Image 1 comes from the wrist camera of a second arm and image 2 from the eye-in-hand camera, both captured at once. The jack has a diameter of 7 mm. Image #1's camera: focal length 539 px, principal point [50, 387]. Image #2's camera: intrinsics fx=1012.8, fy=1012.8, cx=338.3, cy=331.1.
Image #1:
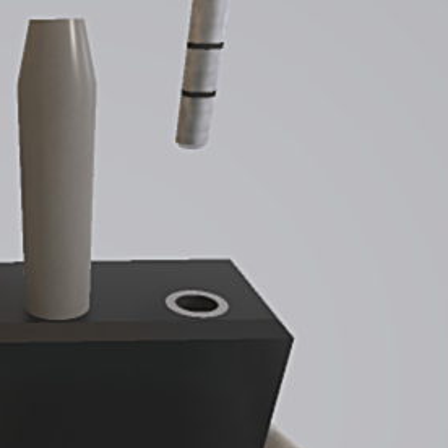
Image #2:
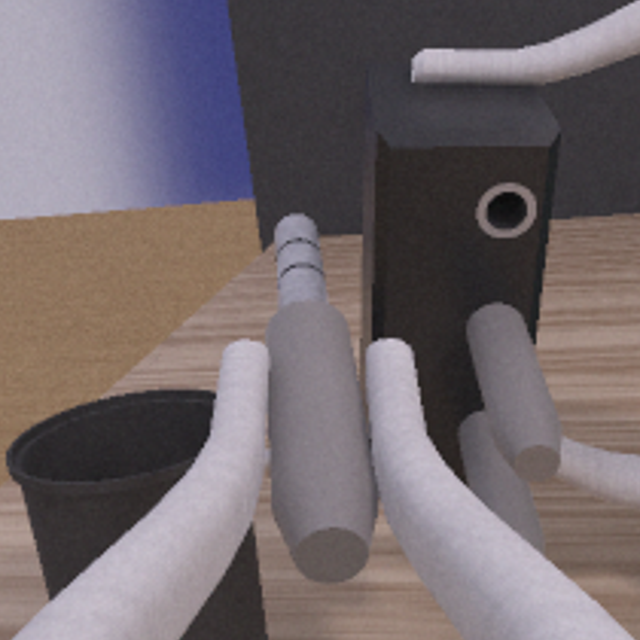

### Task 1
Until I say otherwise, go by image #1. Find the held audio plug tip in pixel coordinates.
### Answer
[190, 146]

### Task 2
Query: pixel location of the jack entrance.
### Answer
[196, 303]

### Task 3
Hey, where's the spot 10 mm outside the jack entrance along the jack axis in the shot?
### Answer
[206, 243]

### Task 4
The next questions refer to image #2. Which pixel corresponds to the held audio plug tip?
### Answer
[295, 231]

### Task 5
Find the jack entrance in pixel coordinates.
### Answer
[506, 211]

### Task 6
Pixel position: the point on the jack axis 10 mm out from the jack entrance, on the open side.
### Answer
[517, 237]

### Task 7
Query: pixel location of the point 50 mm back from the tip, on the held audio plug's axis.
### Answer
[318, 434]

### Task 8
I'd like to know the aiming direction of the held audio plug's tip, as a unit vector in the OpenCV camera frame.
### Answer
[-0.08, -0.51, 0.86]

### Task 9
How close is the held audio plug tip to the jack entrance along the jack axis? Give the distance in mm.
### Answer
17.5 mm

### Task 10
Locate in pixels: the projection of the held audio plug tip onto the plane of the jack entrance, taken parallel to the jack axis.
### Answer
[297, 185]

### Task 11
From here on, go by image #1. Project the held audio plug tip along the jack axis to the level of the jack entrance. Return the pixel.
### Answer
[179, 234]

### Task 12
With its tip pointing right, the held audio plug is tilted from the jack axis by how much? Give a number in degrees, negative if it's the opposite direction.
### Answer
-1

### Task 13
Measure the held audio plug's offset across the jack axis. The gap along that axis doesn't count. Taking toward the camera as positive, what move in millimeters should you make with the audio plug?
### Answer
34.5 mm

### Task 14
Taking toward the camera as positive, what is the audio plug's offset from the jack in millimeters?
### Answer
-34.5 mm

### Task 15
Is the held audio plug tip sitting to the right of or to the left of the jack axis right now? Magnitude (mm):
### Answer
Left, 4.8 mm

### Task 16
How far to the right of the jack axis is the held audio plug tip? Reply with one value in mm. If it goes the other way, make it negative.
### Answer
-4.8

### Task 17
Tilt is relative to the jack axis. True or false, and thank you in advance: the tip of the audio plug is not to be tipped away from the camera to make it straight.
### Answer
True

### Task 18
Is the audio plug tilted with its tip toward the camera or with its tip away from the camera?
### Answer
It's tilted 3° with its tip away from the camera.
